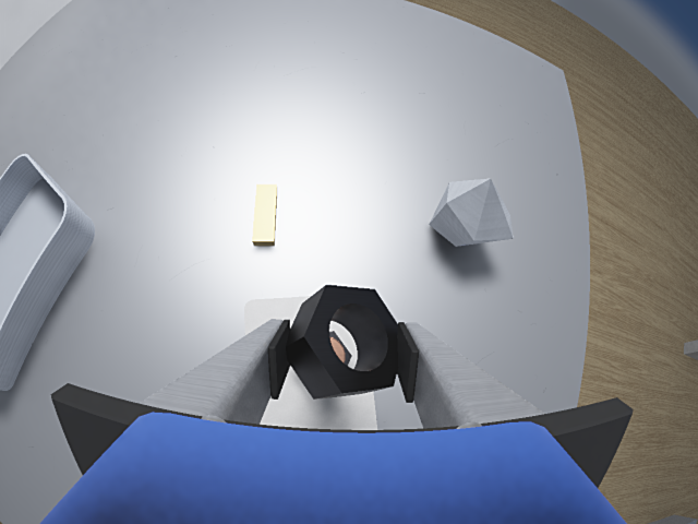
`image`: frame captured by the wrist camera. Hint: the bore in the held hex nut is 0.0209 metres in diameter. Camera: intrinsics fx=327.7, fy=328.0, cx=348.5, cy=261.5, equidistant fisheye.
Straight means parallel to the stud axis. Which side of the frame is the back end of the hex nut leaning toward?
Right

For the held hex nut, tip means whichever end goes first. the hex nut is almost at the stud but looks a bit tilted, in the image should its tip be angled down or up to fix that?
its tip should be angled up.

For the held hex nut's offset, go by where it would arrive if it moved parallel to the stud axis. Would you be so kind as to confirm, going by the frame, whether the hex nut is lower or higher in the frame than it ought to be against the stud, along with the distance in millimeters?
Higher, 1 mm
